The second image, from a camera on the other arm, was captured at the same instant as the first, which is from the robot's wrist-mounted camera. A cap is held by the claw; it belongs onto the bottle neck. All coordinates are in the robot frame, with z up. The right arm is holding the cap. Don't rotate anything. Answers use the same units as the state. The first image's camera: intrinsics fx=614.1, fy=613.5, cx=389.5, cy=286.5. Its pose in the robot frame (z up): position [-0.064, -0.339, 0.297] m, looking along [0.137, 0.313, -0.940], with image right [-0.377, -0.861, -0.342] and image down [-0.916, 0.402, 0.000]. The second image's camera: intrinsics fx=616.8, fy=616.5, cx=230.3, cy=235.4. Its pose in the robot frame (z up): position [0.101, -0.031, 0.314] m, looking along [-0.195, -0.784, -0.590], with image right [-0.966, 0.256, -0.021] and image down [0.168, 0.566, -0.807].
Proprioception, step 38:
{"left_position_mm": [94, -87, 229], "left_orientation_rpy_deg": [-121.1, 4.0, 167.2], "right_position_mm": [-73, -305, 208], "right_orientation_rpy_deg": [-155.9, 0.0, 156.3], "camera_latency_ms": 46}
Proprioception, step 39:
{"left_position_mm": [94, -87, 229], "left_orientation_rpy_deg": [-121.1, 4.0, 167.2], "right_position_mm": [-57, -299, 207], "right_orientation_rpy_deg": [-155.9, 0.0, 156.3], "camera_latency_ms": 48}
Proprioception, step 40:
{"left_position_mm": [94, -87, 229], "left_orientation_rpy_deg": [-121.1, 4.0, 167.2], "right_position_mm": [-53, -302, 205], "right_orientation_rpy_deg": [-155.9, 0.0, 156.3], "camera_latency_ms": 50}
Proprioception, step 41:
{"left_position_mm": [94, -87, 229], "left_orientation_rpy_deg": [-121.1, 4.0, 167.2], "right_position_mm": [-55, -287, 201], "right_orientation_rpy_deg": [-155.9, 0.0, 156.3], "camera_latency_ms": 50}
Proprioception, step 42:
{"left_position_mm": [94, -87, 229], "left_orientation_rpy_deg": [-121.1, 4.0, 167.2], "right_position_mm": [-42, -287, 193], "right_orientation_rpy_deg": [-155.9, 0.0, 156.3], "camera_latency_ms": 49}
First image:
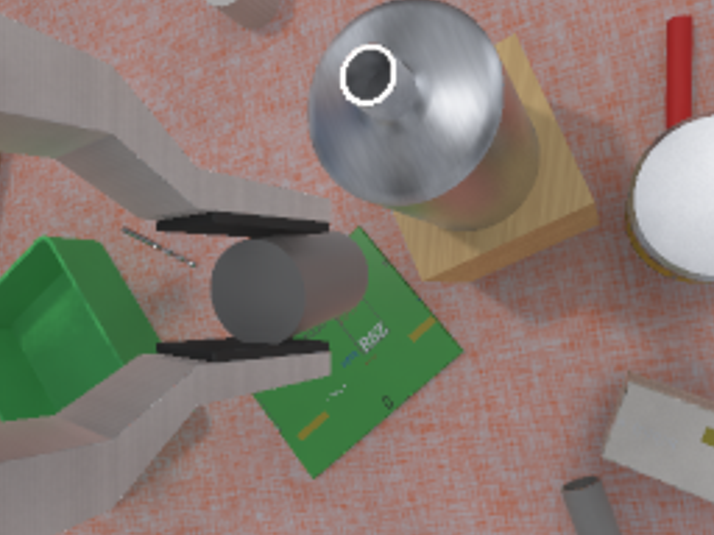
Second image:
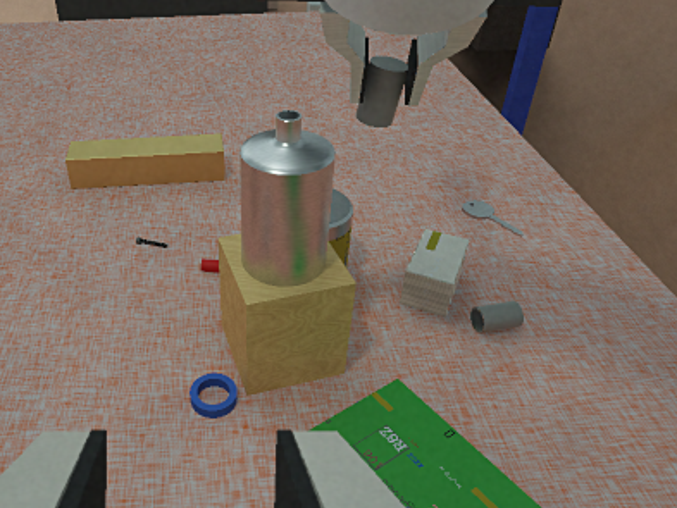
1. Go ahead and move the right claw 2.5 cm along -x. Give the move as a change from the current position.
[-25, 0, 0]
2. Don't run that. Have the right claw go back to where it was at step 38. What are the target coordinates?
[-73, -305, 208]
